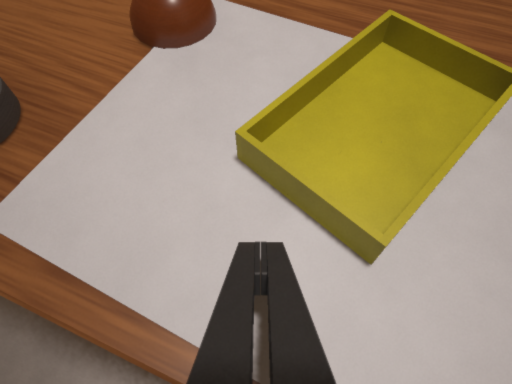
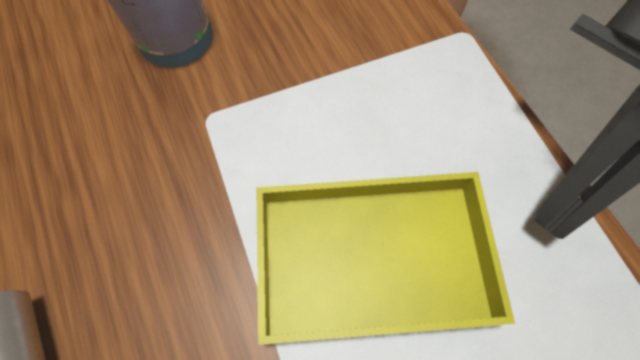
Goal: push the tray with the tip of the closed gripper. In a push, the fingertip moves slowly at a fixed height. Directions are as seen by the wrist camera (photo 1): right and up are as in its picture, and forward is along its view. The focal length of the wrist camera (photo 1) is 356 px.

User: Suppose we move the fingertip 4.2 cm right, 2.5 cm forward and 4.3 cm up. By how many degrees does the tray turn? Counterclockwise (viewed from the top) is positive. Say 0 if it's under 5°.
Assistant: 0

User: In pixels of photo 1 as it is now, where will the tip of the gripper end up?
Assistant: (344, 157)

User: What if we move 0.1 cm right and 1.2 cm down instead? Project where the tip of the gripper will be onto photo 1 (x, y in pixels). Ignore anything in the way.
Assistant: (262, 278)
